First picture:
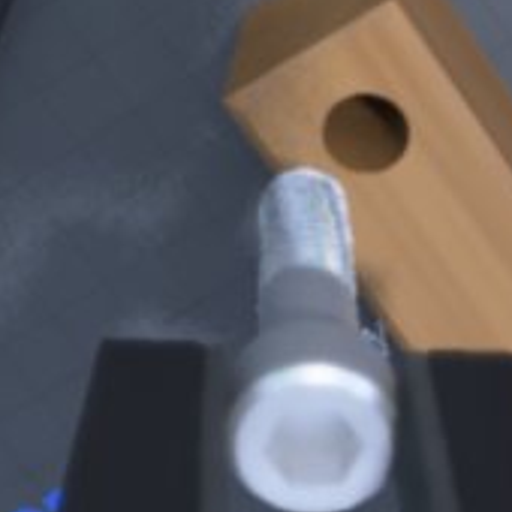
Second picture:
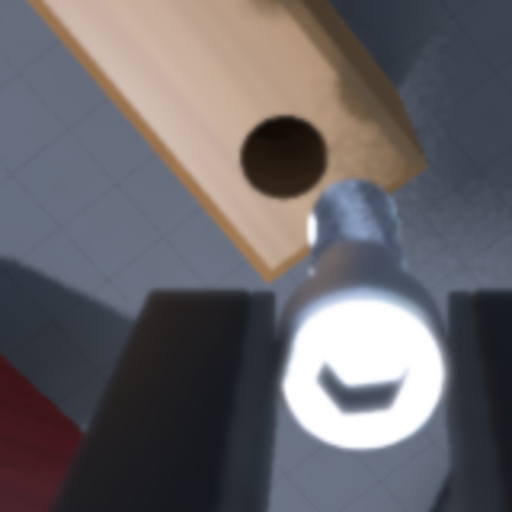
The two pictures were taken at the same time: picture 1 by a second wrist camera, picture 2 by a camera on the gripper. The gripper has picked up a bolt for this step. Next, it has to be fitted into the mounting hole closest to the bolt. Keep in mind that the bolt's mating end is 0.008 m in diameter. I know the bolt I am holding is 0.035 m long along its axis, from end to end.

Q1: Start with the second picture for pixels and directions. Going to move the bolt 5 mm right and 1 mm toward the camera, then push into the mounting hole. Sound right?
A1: No. That move goes the wrong way. Swing the bolt's tail end 3.9° right and 2.8° away from the camera, pivoting on its leading end. Move the bolt 5 mm left and 1 mm toward the camera. Then slide it straight in.
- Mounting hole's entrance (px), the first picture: [365, 133]
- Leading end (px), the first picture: [303, 206]
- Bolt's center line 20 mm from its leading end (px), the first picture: [308, 330]
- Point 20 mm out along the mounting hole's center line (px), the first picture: [361, 226]
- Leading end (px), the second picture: [354, 219]
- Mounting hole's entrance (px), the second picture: [284, 157]
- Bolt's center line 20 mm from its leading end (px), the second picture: [358, 299]
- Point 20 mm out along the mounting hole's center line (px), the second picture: [297, 229]
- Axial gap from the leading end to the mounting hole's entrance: 17 mm
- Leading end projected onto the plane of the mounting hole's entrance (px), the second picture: [338, 158]
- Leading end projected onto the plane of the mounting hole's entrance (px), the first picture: [312, 128]
